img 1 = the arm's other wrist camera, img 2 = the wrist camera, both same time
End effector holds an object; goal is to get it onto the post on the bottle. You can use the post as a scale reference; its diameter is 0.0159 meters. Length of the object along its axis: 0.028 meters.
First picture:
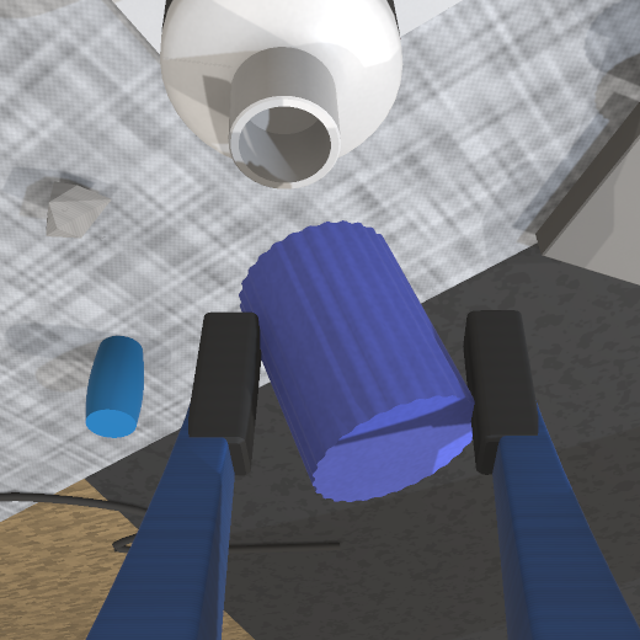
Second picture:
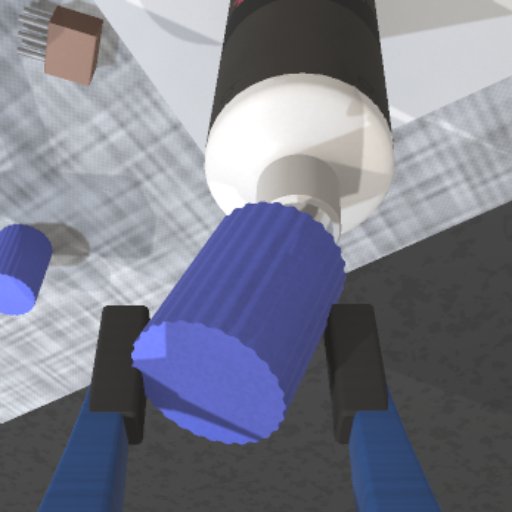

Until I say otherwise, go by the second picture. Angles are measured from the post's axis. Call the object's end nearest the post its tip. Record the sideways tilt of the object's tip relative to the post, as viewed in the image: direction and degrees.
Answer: Right, 18°
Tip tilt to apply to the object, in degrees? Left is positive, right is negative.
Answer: +18°
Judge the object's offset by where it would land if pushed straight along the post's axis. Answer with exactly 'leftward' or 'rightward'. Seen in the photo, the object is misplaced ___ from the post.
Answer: leftward
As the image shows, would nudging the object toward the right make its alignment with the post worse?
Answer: No
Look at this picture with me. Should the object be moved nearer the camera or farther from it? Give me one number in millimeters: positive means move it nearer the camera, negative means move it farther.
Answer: -9 mm
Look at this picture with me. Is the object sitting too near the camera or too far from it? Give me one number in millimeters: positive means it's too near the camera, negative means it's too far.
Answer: +9 mm
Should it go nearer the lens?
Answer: No
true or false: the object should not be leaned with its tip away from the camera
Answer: true
